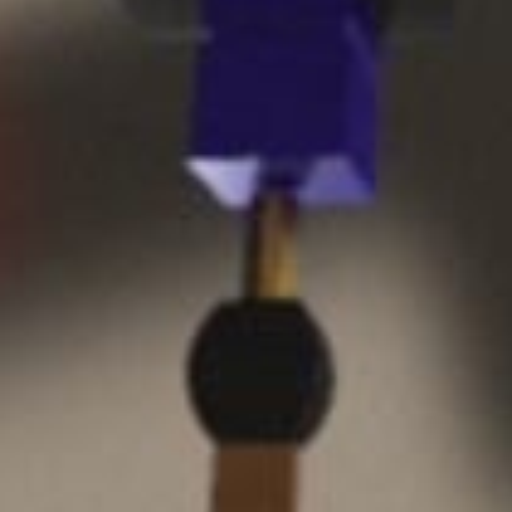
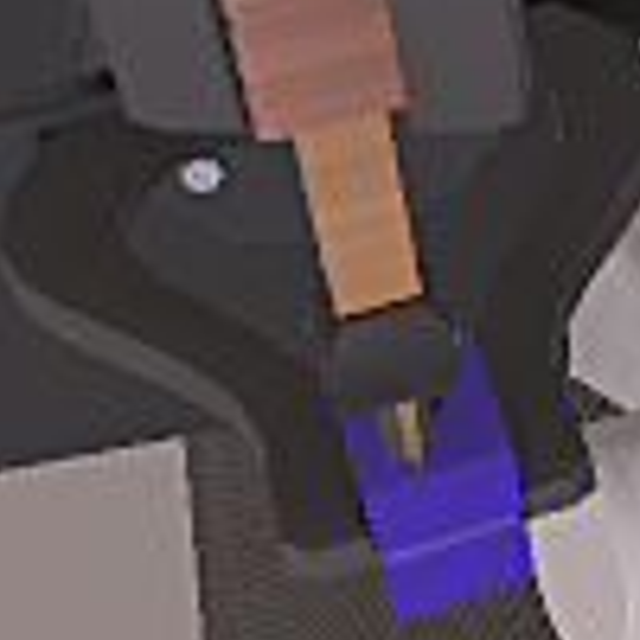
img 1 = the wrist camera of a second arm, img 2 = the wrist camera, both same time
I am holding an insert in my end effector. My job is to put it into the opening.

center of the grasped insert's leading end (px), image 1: (274, 196)
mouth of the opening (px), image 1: (284, 182)
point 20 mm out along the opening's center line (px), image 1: (268, 421)
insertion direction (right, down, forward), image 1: [-0.01, -0.93, 0.36]
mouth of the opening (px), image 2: (418, 411)
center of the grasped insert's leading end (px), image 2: (409, 447)
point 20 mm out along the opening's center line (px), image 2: (387, 271)
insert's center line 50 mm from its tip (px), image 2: (316, 22)
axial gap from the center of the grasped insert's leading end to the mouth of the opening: 0 mm
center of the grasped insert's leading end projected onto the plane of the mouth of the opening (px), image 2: (409, 448)
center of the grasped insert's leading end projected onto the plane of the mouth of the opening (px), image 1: (274, 193)

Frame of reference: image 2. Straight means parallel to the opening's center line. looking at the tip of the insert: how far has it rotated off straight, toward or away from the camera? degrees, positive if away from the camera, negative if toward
-2°

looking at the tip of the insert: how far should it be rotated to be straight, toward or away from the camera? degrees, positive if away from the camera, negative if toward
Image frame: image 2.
+2°

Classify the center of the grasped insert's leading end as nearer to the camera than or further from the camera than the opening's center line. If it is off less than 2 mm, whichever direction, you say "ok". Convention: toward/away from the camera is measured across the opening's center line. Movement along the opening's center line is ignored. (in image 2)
nearer

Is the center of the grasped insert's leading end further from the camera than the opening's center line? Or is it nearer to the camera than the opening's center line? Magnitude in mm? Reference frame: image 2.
nearer, 3 mm

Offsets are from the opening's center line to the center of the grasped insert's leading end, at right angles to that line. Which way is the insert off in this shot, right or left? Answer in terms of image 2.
It's off to the left.

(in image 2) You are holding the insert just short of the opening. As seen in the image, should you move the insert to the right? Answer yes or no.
Yes

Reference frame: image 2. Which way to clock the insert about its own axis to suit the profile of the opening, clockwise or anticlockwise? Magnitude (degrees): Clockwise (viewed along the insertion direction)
Hard to tell from this view: somewhere between 6 degrees clockwise and 29 degrees anticlockwise. A closer look or another angle would help.
